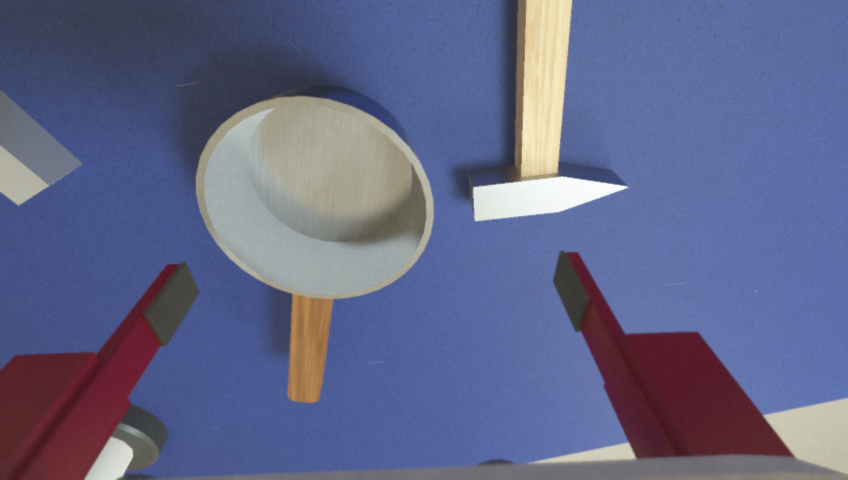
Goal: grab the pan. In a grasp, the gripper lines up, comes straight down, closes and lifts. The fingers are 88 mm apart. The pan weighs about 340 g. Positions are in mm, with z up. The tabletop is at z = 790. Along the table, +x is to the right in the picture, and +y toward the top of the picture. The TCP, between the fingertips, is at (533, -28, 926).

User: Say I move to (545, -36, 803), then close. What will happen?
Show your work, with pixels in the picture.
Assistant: Open fingertips: (330, 130) and (504, 125)
Their height above the table: 13 mm
Way in: clear.
The fingers overlap it by 32 mm from their tips.
Width at the pads: 14 mm
Once gripped, the pads press on it about 30° from head-on.
Weight: about 340 g
Center of mass: (326, 202), 59 mm horizontally from the middle of where it's gripped
That's more twist than the pads can resist.
Answer: It swings in the fingers, since they grip too far from its center of mass.
